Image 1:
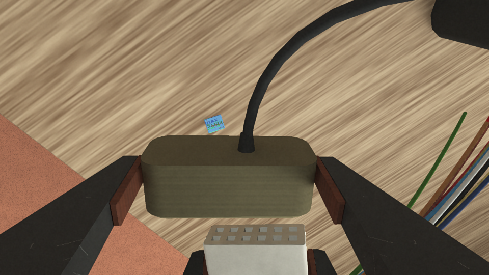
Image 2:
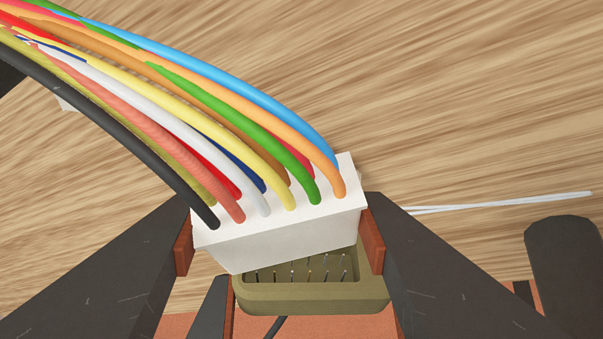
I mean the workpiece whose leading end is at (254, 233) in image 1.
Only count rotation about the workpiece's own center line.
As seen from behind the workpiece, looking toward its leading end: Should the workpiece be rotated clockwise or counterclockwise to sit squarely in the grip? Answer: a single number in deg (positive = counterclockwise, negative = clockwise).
-12
